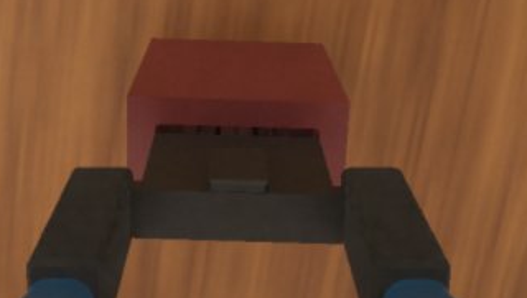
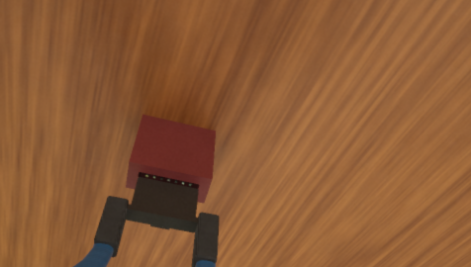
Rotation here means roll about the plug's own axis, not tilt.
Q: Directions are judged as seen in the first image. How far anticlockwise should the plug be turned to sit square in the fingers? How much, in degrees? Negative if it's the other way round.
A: 2
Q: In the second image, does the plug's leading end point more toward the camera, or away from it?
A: away
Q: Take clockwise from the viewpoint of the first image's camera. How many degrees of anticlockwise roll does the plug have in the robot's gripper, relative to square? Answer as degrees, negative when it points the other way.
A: -2
